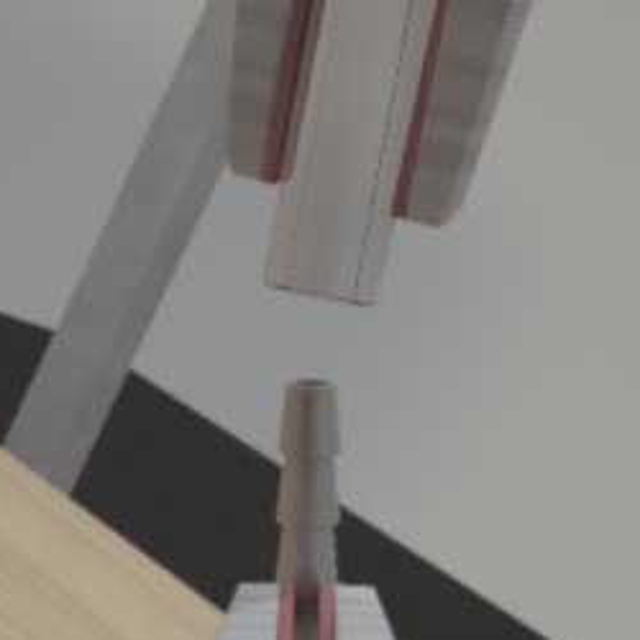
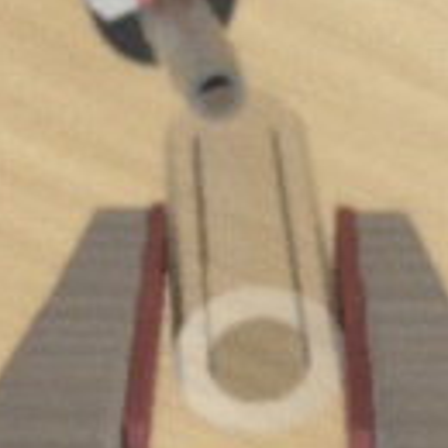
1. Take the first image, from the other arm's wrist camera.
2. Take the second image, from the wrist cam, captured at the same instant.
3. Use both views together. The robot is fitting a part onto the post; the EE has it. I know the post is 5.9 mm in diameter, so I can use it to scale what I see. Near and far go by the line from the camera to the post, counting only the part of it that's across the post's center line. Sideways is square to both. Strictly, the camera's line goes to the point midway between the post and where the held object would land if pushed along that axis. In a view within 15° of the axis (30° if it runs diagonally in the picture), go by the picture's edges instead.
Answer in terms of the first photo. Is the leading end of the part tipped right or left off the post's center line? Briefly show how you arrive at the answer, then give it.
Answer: Leading end at (319,295)
20 mm back along its center line: (362,68)
If it were straight, that would be at (325,63)
The difference has a component of 37.5 px right
At about 11.42 px/mm, that's 37.5 / 11.42 = 3.3 mm
Its tail end leans asin(3.3 / 20) = 9° that way, so its leading end points left
Answer: left
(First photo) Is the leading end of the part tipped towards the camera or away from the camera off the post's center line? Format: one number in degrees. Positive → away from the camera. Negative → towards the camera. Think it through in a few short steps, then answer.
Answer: If it were straight, the part would be seen about 83° from end-on
It's seen about 87° from end-on
Its tail end leans 87 - 83 = 4° away from the camera, so its leading end points towards the camera
Answer: -4
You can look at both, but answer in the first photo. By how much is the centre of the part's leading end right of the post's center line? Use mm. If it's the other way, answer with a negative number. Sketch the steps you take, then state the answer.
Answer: Leading end at (319,295), post at (311,383)
Gap along the axis ≈ 7.7 mm
Pushed straight on, it lands at (317,379)
Its miss has a component of 6.5 px right
Scale that way ≈ 10.87 px/mm
Offset = 6.5 / 10.87 = 0.6 mm
Answer: 0.6
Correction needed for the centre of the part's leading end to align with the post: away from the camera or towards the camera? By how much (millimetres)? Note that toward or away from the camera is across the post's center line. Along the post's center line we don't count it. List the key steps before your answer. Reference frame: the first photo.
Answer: The first photo: leading end at (319,295), post at (311,383)
The second photo: leading end at (235,149), post at (217,93)
Let g be the gap along the axis, d the offset away from the first photo's camera, and s the offset to the right in the first photo
s ≈ 0.6 mm
In the first photo it looks 7.9 mm out along the axis: 0.98 g + 0.18 d = 7.9
In the second photo it looks 4.2 mm out along the axis: 0.36 g + 0.93 d - 0.12 s = 4.2
Solving: g = 7.8 mm, d = 1.6 mm
Answer: 1.6 mm towards
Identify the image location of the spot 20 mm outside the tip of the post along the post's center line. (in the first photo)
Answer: (316,156)
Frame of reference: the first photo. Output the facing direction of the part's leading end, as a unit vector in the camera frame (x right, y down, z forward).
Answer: [-0.19, 0.95, 0.23]
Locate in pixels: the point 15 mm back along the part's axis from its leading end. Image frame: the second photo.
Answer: (247,252)
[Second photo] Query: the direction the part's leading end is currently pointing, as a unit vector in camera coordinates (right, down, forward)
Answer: [-0.01, -0.49, 0.87]
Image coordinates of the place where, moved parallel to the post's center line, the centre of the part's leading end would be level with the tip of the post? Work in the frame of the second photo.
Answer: (217,114)
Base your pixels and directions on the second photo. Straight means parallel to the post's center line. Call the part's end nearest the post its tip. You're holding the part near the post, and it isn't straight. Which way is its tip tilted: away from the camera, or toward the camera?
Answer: toward
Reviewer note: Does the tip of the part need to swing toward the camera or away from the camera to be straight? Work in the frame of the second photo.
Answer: The tip needs to swing 3° away from the camera.
